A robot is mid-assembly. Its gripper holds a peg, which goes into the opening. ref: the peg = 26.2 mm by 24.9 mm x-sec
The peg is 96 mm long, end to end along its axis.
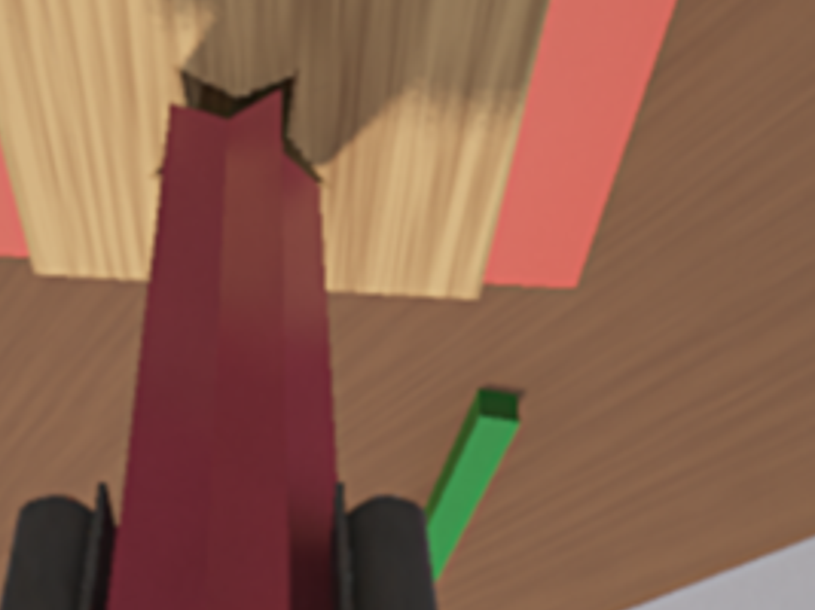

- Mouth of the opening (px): (238,152)

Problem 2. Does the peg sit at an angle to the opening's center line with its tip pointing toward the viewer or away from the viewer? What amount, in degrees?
Away, 1.2 degrees

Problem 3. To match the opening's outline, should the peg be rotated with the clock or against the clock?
with

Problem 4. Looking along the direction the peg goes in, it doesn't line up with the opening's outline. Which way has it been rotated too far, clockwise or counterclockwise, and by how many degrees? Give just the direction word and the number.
counterclockwise 5.9
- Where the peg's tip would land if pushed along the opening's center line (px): (238,149)

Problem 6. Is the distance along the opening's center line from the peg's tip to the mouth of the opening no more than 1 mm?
No
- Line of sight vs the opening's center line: 30.3 degrees
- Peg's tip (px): (235,169)

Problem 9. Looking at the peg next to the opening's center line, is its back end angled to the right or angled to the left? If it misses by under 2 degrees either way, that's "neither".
Right

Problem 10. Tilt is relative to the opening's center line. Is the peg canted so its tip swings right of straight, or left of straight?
Left
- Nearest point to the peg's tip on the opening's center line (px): (234,172)
